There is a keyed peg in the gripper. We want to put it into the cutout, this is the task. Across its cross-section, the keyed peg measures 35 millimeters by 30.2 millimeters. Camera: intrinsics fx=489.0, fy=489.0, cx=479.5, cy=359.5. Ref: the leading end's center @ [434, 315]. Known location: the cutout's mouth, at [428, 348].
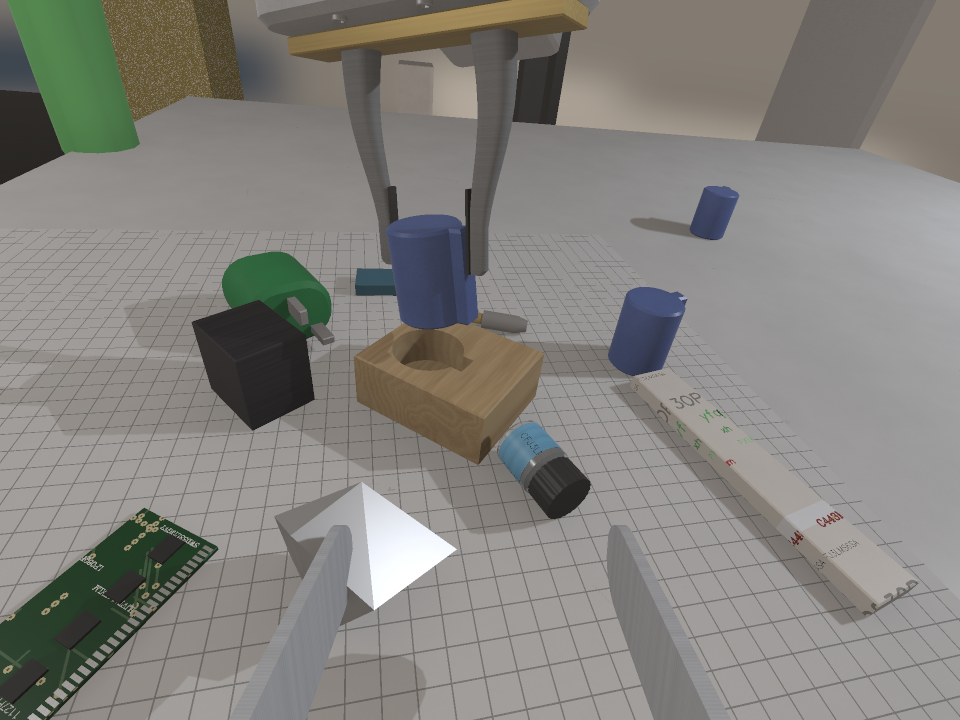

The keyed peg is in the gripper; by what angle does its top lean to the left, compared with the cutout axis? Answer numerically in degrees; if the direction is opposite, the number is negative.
+8
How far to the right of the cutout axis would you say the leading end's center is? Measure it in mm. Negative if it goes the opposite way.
+2
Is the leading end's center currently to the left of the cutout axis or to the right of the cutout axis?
Right
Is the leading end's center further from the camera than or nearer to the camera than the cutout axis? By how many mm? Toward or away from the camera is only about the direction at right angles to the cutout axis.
3 mm further
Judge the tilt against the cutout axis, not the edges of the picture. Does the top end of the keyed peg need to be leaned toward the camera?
Yes
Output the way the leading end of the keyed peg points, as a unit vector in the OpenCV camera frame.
[0.06, 0.86, 0.51]
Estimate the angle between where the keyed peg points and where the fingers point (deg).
8
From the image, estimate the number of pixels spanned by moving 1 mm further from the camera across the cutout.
1.3
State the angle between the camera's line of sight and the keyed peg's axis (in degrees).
65
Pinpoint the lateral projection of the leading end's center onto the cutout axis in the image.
[429, 318]
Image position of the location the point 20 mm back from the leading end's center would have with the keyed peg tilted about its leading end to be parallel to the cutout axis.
[436, 273]
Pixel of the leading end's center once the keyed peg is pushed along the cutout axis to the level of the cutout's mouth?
[433, 345]
